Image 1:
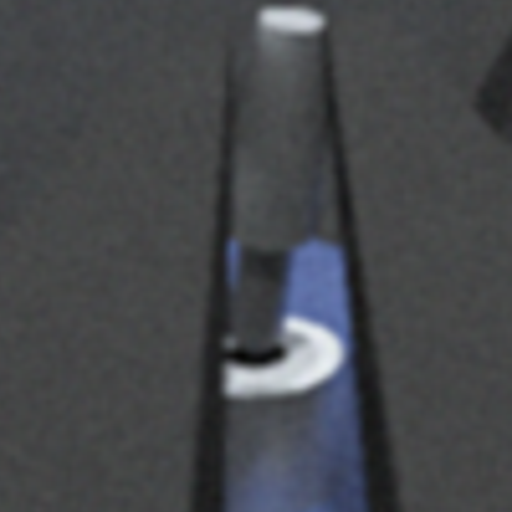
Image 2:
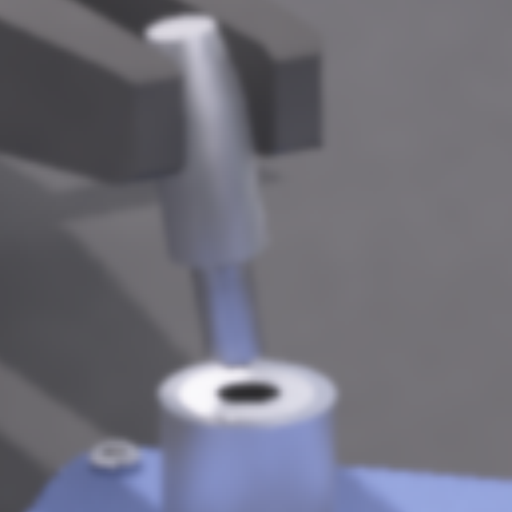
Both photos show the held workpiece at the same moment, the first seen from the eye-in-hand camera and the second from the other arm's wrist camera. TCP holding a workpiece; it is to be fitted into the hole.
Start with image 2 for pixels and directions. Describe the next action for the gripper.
Tilt the workpiece's upper end 8 deg right and 2 deg to the far side, pivoting on its tip. Shift the workpiece 0.9 mm right and 1.8 mm to the near side. Then guide it straight in.
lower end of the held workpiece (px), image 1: (254,340)
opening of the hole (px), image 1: (257,355)
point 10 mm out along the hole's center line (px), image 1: (253,252)
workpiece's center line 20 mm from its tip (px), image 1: (278,136)
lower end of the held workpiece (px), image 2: (237,361)
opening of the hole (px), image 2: (247,393)
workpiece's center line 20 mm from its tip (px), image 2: (201,152)
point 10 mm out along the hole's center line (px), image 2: (247,288)
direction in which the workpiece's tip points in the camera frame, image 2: [0.13, 0.89, 0.44]
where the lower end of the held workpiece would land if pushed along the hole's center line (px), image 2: (237,385)
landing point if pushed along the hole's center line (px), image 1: (255,364)
